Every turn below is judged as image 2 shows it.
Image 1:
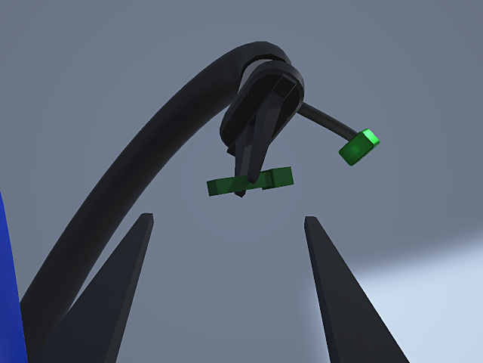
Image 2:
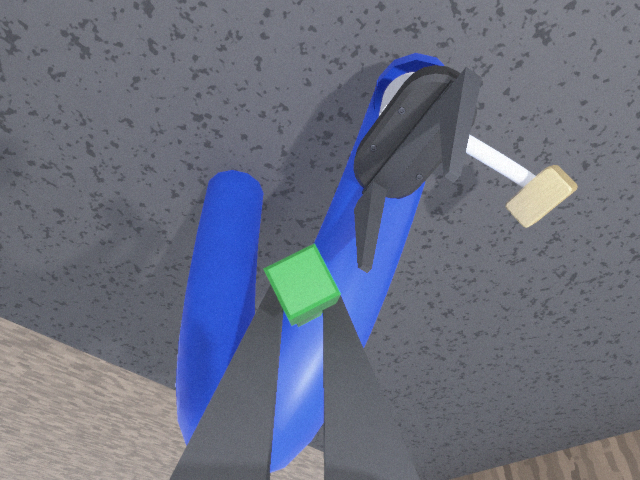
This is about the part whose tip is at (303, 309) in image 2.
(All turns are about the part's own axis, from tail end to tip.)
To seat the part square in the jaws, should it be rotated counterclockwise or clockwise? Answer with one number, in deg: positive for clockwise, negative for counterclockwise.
28
